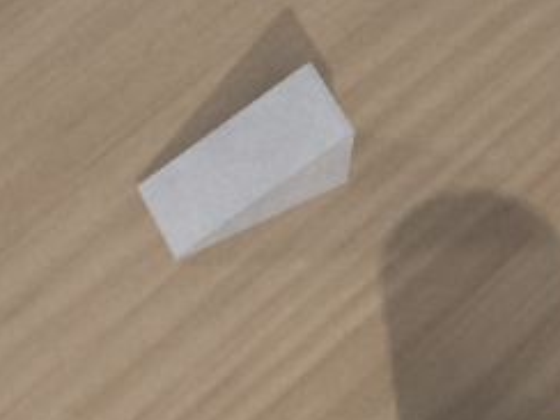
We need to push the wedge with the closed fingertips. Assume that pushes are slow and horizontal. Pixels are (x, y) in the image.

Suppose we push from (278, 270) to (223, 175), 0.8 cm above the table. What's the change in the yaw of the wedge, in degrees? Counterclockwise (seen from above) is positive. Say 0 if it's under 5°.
-31
